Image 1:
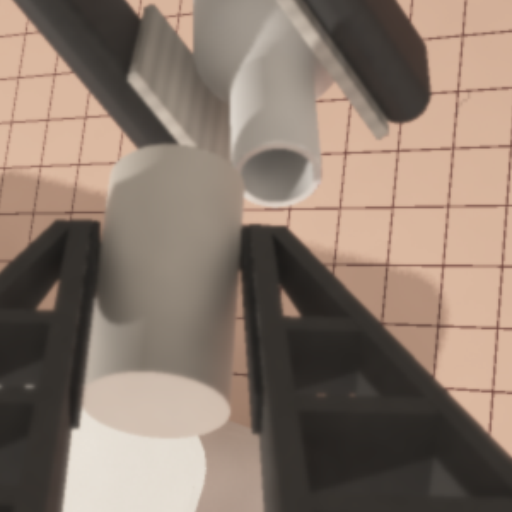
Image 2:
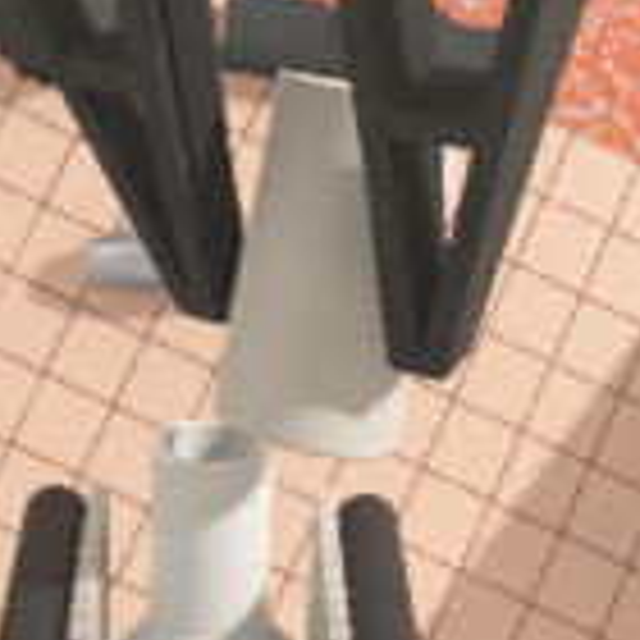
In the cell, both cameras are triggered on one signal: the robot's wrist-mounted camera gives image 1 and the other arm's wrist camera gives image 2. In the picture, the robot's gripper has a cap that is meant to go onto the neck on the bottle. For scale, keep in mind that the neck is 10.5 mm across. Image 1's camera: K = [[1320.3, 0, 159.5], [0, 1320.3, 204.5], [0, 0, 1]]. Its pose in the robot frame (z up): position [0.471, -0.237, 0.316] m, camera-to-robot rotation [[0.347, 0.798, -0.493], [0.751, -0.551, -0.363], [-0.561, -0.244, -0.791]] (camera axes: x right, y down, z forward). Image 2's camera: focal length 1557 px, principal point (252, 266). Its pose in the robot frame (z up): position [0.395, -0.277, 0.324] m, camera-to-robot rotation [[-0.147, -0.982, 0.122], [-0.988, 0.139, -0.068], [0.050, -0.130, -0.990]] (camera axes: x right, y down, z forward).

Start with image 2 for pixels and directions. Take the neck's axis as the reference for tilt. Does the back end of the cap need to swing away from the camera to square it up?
No
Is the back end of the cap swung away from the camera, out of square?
Yes
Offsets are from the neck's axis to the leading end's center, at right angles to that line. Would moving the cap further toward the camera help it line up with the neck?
No
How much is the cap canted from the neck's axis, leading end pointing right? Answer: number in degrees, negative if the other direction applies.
-9.6
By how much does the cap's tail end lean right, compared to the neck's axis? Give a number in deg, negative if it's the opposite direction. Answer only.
9.6
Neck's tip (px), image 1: (277, 176)
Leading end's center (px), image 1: (177, 183)
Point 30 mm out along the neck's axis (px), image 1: (289, 380)
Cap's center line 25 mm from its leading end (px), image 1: (157, 385)
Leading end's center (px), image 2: (303, 428)
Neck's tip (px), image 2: (212, 441)
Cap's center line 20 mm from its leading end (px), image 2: (355, 184)
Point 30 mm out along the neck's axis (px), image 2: (219, 100)
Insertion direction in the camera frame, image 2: [-0.03, 0.96, 0.29]
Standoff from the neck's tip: 5 mm
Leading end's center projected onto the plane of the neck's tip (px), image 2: (300, 491)
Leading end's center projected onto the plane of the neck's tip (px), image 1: (177, 150)
